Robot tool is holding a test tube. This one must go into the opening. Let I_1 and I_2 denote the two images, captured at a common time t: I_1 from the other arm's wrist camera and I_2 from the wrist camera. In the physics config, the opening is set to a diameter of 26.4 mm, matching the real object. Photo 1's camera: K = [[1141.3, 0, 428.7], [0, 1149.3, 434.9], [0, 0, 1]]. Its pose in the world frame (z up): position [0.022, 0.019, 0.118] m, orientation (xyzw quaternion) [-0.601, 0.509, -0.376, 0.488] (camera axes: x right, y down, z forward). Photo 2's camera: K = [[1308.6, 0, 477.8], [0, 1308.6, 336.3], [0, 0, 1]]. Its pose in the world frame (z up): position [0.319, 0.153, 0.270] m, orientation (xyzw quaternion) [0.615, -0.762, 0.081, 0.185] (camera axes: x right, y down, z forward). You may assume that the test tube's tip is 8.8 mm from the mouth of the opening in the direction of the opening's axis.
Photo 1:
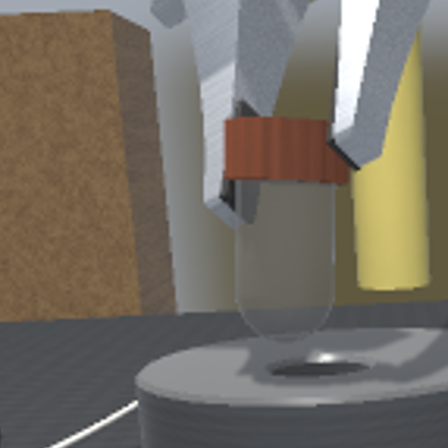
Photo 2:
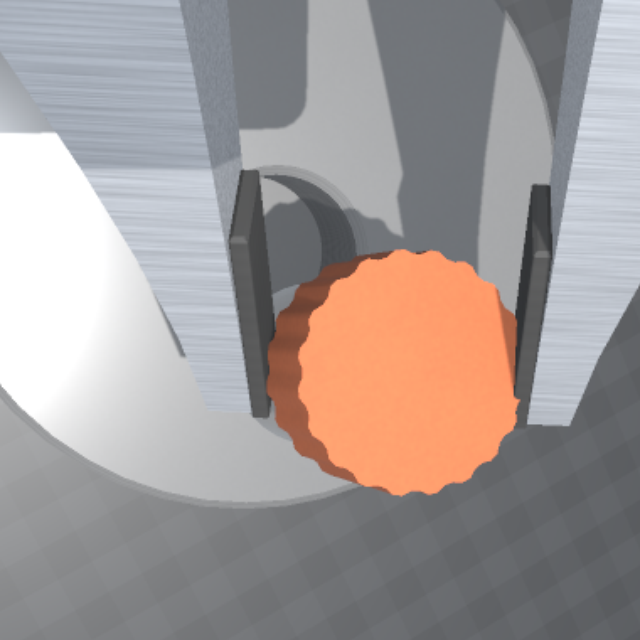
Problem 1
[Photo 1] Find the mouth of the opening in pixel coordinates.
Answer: (319, 365)
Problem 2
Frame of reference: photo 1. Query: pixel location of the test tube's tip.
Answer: (284, 341)
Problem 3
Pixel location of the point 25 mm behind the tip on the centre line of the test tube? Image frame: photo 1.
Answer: (285, 236)
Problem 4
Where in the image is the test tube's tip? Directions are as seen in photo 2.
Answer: (290, 361)
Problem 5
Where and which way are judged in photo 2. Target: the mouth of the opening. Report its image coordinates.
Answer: (279, 258)
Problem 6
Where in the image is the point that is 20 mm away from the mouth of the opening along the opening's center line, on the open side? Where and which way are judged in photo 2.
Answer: (313, 265)
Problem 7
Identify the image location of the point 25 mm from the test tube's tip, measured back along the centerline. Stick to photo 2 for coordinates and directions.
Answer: (343, 366)
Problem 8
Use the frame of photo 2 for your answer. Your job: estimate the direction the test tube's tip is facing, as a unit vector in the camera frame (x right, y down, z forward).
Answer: [-0.42, -0.01, 0.91]
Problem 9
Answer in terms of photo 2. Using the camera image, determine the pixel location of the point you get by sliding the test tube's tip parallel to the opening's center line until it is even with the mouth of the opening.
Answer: (276, 354)
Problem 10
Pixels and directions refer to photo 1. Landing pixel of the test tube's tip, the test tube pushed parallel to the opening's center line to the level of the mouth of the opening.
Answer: (287, 377)
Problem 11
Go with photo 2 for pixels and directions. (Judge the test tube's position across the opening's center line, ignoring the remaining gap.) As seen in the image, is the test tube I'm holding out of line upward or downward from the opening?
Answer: downward
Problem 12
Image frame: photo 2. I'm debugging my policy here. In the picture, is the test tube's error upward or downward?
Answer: Downward
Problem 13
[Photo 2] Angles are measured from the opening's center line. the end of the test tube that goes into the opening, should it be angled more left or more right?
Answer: right
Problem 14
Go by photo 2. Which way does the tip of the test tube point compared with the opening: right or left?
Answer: Left
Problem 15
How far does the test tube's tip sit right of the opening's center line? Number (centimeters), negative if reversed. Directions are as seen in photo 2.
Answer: -0.1
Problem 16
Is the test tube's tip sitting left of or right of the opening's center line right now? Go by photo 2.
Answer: Left
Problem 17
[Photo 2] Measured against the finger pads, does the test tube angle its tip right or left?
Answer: Left
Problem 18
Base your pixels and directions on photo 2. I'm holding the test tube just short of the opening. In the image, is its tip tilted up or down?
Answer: Down
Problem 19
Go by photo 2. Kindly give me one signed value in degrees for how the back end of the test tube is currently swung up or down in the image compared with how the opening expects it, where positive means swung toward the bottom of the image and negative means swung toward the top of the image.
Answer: -5°
